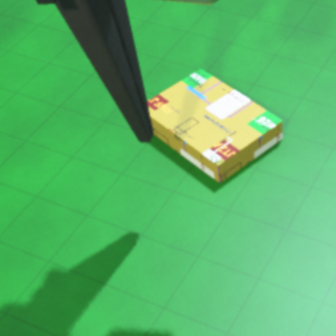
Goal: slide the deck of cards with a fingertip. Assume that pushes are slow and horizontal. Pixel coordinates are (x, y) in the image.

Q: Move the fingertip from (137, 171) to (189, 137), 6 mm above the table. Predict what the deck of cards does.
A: It slides along with almost no turn.

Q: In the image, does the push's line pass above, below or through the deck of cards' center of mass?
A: Through it

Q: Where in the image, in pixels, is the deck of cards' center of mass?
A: (210, 122)

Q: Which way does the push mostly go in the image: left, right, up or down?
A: right
